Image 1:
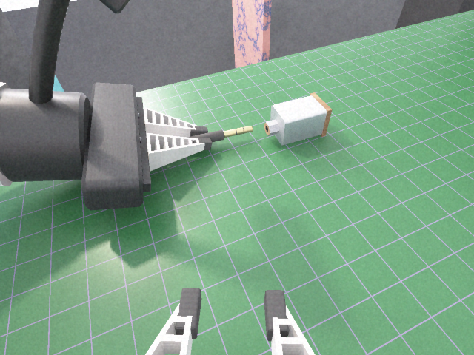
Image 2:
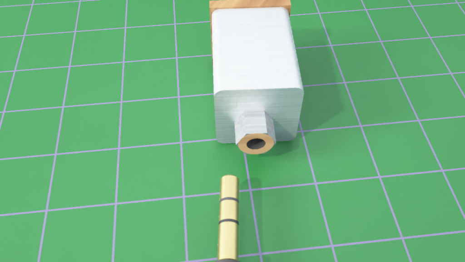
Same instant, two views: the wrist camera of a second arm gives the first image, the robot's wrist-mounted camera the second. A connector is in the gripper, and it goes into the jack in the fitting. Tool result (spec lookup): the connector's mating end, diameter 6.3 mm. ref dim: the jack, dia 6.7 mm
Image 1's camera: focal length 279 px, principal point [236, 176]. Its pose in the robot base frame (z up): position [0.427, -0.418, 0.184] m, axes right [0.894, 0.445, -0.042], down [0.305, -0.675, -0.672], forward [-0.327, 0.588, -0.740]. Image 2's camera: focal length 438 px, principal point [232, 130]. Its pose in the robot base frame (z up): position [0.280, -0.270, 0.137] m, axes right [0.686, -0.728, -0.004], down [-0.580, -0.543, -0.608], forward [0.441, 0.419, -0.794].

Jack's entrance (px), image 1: [266, 129]
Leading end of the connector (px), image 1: [252, 128]
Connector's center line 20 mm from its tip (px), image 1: [232, 132]
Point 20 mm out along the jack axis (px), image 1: [247, 134]
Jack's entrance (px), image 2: [256, 143]
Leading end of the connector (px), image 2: [229, 177]
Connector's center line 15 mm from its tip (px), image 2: [228, 218]
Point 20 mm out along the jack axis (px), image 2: [260, 194]
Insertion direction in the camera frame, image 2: [-0.05, -0.79, 0.61]
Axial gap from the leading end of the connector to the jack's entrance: 11 mm
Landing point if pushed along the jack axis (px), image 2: [228, 149]
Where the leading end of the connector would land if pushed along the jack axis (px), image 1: [262, 125]
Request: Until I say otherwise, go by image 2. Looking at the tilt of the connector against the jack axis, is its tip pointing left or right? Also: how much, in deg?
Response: 3.7° right
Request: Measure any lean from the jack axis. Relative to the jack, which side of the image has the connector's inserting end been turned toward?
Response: Right
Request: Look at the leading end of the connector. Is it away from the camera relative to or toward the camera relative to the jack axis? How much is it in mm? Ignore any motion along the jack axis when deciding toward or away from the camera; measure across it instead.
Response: 2 mm away
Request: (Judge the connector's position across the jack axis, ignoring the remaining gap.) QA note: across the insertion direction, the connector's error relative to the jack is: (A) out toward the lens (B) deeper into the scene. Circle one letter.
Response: B
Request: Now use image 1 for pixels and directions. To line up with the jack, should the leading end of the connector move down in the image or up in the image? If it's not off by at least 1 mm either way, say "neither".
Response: Down
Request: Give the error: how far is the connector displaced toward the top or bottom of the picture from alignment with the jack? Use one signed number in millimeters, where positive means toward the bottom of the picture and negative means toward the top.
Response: -4 mm
